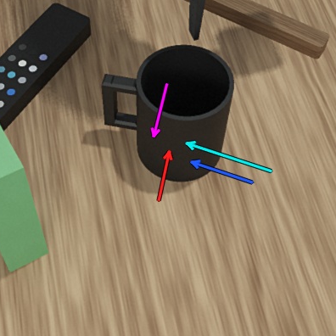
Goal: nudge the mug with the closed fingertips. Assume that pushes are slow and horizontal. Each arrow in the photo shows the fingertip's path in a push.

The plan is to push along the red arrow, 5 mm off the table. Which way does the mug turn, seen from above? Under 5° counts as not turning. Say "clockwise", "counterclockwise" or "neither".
neither

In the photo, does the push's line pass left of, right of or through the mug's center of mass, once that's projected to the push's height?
Through it

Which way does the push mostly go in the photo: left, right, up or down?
up
